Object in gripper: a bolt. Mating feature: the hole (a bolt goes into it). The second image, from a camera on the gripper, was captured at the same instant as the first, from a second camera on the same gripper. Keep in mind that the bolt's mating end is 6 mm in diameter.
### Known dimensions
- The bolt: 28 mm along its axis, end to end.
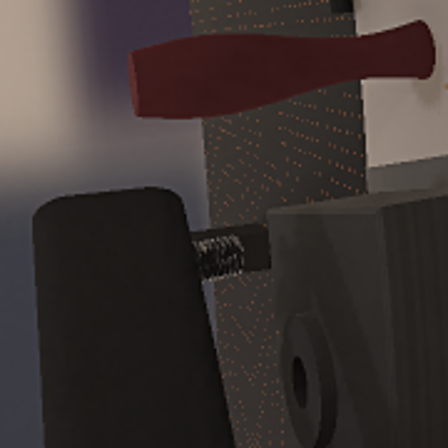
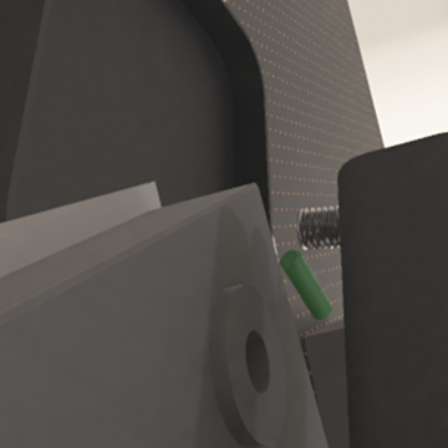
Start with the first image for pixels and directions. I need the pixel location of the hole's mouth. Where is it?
(299,382)

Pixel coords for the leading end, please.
(237,254)

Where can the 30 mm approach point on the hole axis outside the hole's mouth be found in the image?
(78,413)

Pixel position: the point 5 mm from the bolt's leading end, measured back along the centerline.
(205,261)

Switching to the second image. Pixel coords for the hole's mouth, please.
(257,361)

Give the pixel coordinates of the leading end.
(302,229)

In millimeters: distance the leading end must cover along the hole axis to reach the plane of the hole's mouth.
4.7 mm

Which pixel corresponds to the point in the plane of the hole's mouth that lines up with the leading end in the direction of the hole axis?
(273,236)

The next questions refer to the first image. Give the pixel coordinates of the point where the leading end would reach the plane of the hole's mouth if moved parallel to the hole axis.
(267,250)

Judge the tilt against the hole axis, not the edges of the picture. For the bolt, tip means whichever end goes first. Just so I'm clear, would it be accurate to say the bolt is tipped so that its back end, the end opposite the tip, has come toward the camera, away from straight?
Yes

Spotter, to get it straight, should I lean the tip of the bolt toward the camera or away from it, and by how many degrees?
Toward the camera, 9°

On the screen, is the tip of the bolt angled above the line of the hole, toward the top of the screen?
Yes

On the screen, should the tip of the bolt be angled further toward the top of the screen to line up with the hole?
No

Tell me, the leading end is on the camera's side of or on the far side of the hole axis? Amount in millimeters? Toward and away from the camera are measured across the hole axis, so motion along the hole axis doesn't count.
far side, 8.9 mm

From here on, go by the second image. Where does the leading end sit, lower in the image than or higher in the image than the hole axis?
higher

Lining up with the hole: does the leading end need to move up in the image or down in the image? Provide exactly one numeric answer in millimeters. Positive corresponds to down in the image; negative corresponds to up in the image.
15.3
